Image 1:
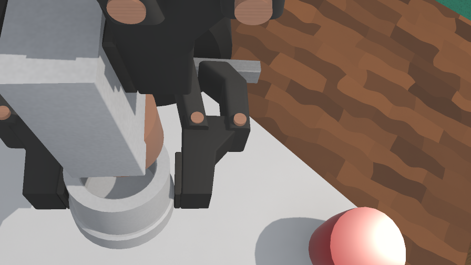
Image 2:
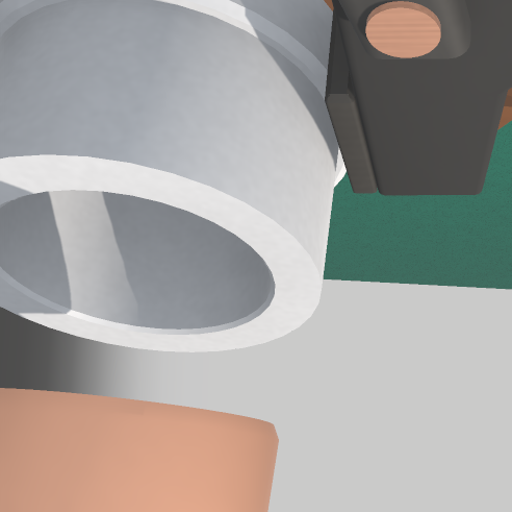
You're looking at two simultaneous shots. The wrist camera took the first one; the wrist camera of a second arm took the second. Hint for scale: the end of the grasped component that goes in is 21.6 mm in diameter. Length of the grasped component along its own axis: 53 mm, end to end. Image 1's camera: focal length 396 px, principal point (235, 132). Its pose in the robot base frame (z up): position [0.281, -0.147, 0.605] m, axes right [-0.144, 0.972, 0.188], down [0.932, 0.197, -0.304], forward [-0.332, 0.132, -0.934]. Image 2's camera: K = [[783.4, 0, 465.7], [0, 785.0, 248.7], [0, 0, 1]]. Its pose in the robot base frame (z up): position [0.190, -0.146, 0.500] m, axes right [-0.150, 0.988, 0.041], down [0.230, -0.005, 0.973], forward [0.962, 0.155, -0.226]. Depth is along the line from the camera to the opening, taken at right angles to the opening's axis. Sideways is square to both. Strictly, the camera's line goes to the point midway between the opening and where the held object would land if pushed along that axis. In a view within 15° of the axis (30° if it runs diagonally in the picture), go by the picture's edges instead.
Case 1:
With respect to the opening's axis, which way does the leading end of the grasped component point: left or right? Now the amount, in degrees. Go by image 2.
2° left

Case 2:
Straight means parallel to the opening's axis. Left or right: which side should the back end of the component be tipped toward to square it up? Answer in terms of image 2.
Left

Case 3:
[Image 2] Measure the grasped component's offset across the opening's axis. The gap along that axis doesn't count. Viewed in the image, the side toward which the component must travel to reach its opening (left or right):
Left

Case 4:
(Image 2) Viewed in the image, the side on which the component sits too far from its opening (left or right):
Right

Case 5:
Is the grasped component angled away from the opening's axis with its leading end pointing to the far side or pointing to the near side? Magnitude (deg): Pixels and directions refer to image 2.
15° to the near side

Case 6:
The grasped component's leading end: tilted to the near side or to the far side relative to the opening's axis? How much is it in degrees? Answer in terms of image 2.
15° to the near side

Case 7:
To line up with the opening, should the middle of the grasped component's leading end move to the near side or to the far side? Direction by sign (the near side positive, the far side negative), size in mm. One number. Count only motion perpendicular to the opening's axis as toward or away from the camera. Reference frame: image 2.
-1.7

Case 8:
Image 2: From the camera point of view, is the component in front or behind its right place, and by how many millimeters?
In front, 1.7 mm

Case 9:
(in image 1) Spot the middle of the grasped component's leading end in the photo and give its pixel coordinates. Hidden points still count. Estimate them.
(124, 140)

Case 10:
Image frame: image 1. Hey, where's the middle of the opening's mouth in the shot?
(117, 165)

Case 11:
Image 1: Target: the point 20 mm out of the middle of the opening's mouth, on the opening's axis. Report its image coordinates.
(110, 122)

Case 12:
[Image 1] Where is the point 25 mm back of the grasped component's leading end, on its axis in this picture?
(101, 98)

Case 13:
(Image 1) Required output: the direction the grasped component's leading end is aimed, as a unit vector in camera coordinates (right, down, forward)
[-0.06, 0.38, 0.92]

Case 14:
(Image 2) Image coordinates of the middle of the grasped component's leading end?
(132, 410)

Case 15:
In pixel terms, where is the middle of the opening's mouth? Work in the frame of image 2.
(133, 273)

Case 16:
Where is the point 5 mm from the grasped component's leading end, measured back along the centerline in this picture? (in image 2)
(117, 481)

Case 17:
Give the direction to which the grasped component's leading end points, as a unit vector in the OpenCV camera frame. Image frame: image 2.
[0.09, -0.95, 0.30]

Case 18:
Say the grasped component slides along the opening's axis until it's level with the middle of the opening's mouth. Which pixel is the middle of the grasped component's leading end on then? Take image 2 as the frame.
(166, 270)

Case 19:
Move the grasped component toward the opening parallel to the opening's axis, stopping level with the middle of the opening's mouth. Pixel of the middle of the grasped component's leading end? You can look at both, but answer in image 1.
(128, 163)
